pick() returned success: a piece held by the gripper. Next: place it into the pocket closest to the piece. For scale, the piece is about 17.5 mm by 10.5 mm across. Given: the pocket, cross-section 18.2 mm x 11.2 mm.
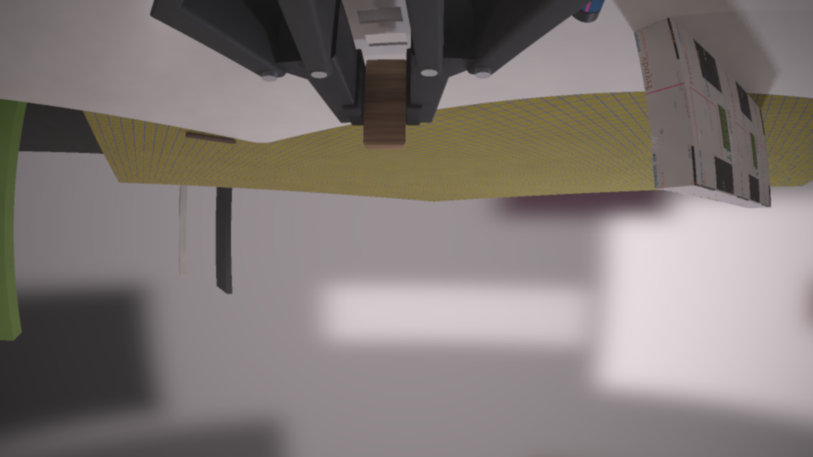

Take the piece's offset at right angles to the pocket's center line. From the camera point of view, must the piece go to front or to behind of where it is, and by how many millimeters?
To front, 3 mm
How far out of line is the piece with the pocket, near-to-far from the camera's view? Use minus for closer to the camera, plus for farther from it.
+3 mm
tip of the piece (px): [386, 63]
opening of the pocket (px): [386, 39]
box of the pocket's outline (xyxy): [364, 32, 407, 46]
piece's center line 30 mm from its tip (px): [385, 125]
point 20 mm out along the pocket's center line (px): [385, 78]
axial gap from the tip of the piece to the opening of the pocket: 11 mm
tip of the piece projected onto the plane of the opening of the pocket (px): [387, 42]
